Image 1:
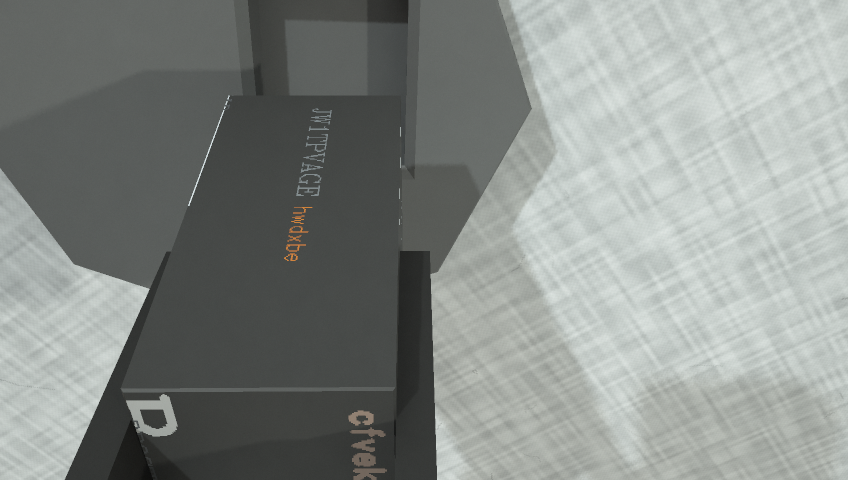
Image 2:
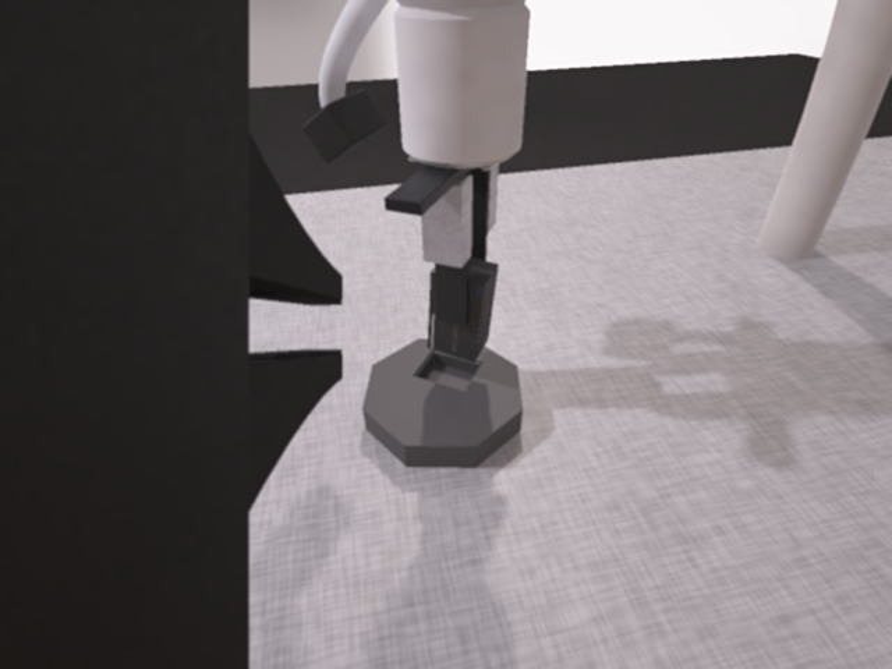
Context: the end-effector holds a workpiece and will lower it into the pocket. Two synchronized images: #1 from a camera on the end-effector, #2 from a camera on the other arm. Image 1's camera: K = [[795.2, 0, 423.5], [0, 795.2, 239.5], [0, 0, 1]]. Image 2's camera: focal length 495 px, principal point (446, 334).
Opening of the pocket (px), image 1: (329, 85)
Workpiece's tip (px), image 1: (322, 183)
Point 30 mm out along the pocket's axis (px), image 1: (313, 164)
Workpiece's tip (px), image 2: (458, 343)
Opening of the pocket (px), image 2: (448, 368)
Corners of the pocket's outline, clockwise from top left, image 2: (434, 350), (479, 362), (464, 388), (416, 374)
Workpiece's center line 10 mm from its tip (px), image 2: (459, 331)
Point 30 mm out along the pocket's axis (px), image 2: (447, 333)
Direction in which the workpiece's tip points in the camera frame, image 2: [-0.05, 0.77, 0.63]
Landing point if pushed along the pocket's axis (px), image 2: (458, 370)
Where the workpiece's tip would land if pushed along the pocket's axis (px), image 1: (334, 120)
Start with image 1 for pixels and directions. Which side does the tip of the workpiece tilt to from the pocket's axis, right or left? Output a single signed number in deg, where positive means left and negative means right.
1
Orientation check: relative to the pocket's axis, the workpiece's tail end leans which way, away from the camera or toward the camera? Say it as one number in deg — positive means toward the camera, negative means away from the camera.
-4
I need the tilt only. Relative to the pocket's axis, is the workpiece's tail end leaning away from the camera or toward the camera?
Away
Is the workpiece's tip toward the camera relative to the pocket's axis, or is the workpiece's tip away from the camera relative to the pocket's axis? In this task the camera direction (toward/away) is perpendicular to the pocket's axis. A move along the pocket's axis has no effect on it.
Away
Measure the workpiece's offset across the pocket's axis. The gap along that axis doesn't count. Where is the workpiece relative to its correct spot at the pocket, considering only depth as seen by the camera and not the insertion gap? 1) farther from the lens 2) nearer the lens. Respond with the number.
1
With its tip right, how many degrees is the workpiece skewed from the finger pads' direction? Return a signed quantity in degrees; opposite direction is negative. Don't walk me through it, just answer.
0
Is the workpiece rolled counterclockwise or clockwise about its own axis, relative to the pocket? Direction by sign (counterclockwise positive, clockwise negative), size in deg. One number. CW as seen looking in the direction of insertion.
2
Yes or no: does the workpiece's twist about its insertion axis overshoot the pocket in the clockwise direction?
No
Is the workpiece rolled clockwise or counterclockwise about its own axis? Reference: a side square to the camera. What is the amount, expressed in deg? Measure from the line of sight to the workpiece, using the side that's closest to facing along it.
Counterclockwise, 11°
